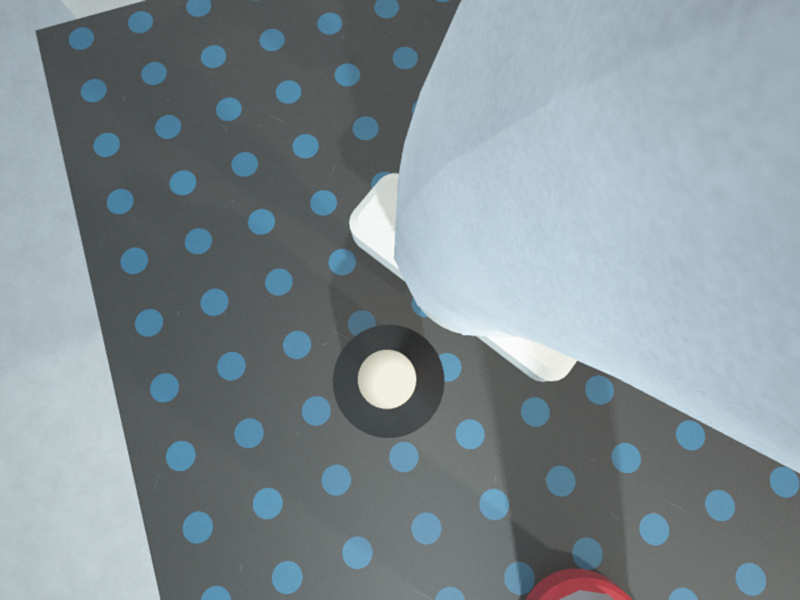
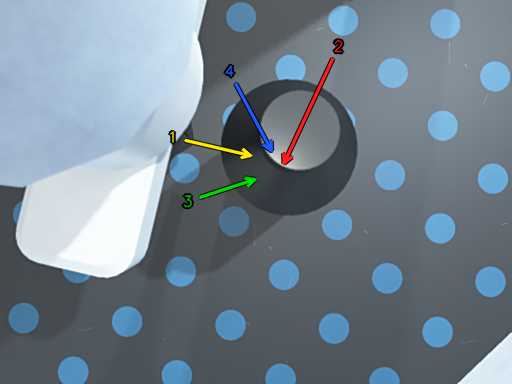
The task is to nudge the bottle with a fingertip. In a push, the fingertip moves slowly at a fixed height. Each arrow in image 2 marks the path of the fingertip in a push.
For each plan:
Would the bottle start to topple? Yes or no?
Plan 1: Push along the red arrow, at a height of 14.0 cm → Yes
